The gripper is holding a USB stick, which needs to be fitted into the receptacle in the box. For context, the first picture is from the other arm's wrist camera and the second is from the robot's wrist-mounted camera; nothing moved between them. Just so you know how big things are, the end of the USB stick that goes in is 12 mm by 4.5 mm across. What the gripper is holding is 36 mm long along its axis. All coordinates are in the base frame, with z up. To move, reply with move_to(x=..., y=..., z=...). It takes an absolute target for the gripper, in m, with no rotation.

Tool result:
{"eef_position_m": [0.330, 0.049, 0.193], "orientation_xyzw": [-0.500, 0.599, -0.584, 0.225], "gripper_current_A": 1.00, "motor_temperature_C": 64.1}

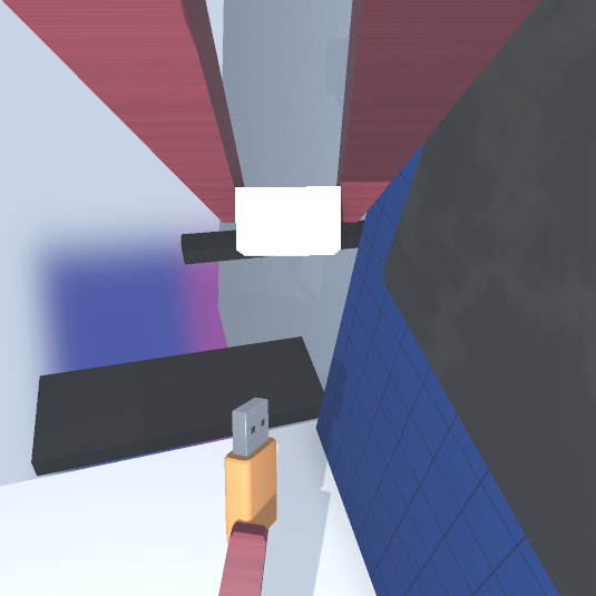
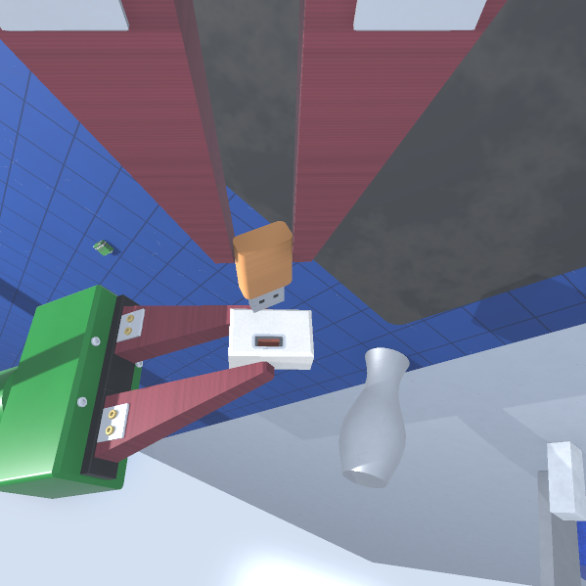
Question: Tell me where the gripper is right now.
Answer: [0.330, 0.049, 0.193]
